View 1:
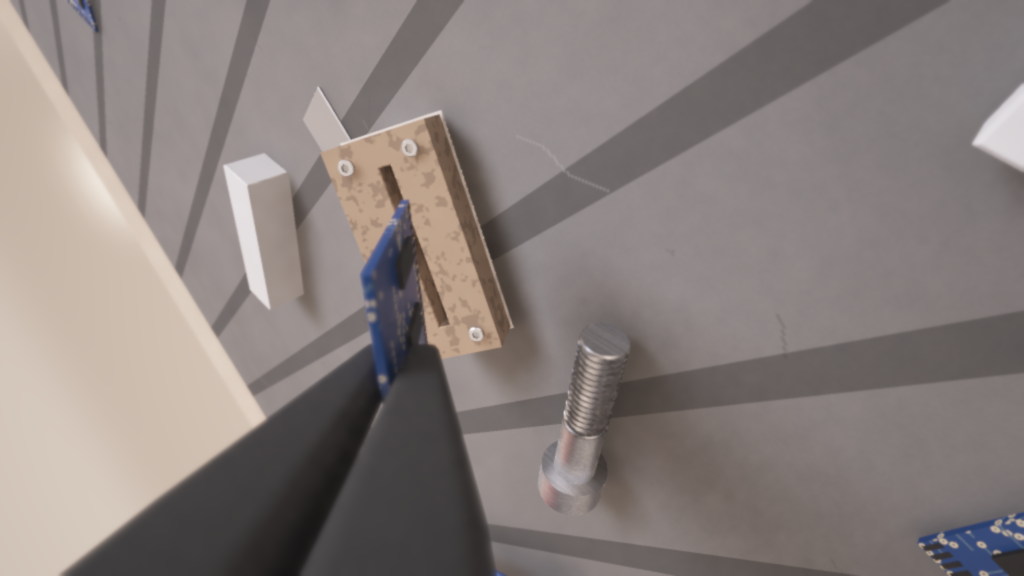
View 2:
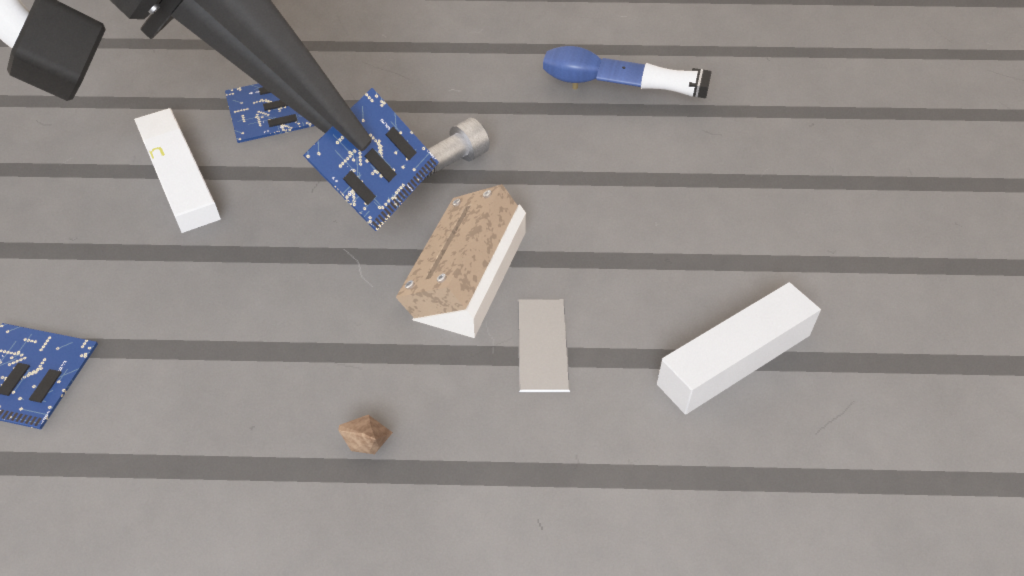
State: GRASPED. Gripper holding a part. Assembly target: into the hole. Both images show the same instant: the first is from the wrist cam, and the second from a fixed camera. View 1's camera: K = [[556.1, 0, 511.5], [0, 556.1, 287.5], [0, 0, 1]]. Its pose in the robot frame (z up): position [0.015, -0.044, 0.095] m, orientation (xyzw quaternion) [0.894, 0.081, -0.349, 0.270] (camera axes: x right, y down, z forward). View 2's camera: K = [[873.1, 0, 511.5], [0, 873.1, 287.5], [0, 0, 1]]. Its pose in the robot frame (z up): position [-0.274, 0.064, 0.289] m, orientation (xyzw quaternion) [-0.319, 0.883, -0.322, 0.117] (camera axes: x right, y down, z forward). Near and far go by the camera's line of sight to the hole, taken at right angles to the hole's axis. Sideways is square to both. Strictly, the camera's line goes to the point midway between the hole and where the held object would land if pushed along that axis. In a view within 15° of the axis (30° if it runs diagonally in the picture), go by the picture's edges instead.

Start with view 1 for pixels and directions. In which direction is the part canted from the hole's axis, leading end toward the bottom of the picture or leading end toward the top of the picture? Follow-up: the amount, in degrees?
1° up
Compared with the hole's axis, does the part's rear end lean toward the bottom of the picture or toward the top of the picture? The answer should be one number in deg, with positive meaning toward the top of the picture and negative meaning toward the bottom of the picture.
-1
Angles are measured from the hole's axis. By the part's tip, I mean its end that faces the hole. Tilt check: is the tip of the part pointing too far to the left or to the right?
left
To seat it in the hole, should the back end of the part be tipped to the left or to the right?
left
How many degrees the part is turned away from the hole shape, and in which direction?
14° clockwise
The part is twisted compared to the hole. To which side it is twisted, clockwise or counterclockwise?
Clockwise
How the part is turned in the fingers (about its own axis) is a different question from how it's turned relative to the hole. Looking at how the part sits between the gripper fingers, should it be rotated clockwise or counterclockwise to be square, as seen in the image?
Clockwise
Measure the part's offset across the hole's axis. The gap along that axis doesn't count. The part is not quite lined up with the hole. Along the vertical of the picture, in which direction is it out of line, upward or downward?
Downward
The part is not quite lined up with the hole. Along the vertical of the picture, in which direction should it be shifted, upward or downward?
Upward
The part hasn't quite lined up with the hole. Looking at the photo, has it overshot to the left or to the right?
It has overshot to the right.
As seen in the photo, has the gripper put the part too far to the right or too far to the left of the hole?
It has put it too far to the right.
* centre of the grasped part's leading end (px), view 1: x=418, y=295
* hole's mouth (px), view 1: x=416, y=250
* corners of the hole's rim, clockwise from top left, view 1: x=378, y=168, x=390, y=164, x=450, y=325, x=439, y=327
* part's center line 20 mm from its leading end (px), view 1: x=406, y=338
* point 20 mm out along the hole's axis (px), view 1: x=387, y=277
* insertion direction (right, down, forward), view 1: [0.17, -0.37, 0.91]
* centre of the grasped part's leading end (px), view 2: x=408, y=196
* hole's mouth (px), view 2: x=448, y=240
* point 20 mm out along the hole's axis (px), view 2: x=421, y=206
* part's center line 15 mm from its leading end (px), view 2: x=383, y=169
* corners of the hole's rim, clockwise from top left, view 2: x=465, y=206, x=470, y=204, x=430, y=277, x=424, y=279
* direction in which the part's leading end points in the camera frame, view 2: [0.64, 0.70, 0.33]
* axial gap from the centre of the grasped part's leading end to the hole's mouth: 24 mm
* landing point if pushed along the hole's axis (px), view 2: x=440, y=236
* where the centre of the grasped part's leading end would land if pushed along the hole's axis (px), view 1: x=447, y=260
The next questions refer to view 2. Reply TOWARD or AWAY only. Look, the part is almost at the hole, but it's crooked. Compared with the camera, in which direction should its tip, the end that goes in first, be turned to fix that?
AWAY
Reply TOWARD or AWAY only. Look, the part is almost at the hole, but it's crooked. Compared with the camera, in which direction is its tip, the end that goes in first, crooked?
TOWARD
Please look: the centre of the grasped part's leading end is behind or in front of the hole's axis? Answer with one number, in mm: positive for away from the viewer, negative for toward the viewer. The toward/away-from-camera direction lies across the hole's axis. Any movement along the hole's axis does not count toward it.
9
